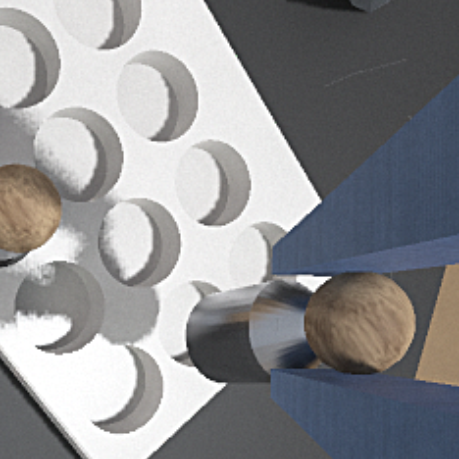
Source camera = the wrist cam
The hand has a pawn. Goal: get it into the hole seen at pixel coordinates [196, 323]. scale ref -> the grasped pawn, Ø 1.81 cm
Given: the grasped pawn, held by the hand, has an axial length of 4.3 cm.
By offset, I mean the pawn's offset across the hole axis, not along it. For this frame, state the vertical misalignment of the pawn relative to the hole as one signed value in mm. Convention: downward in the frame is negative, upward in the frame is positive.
-2 mm

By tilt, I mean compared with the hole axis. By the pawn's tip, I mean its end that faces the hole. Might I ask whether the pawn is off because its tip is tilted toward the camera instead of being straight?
Yes

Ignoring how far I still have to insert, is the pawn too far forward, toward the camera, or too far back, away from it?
It's too far forward.

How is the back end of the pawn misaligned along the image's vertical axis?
Tilted up

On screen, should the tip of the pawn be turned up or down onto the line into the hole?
up

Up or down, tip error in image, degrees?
Down 10°
